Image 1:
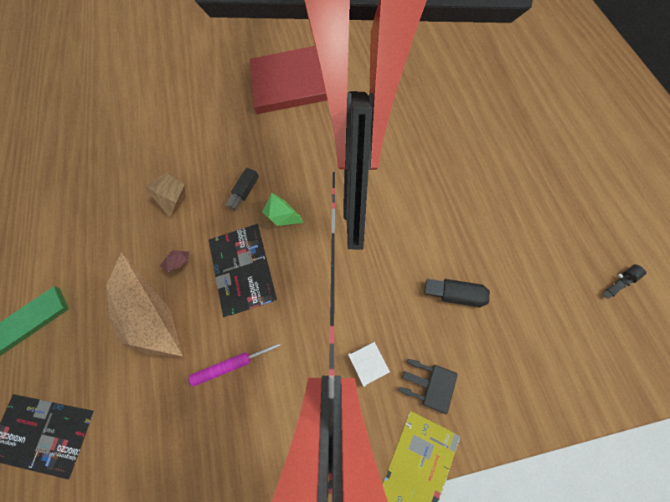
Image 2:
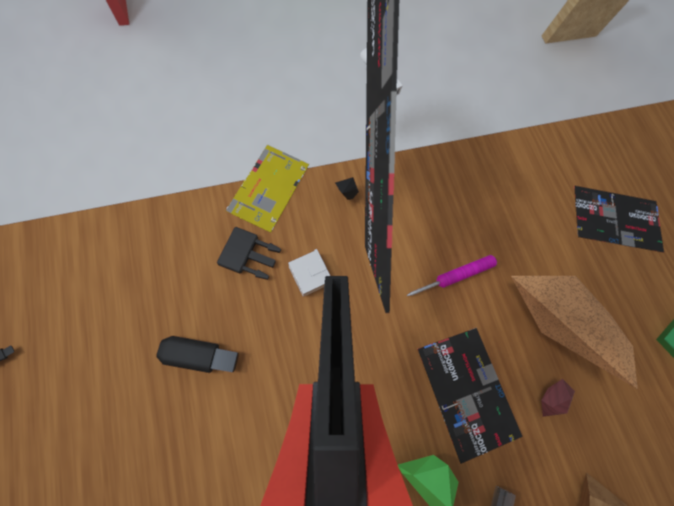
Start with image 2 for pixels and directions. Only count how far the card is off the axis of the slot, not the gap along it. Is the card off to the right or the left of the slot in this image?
The right
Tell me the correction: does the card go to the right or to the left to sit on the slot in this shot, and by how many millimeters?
To the left, 9.0 millimeters
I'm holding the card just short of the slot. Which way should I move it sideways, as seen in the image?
Left.
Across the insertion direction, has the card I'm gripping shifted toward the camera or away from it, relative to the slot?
It has shifted away from the camera.
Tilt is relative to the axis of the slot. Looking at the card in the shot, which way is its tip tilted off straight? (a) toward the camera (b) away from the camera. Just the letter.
a
